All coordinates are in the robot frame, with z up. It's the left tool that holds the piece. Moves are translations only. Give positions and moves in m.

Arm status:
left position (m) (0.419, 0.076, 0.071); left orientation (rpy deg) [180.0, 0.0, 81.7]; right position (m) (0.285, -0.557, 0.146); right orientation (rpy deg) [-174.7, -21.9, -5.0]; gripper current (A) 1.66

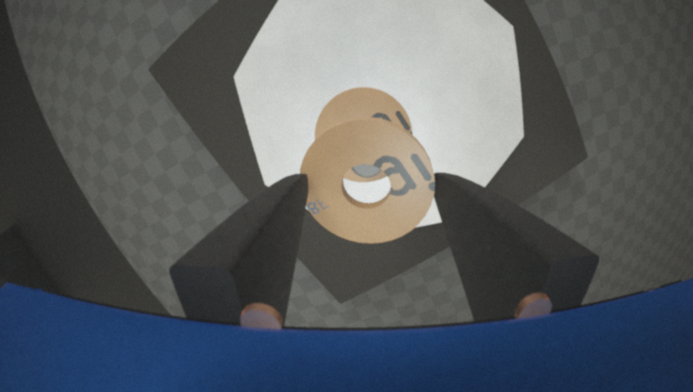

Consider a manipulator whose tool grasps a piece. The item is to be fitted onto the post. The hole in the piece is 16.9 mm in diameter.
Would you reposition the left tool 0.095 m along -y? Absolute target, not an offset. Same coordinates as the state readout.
(0.419, -0.019, 0.071)
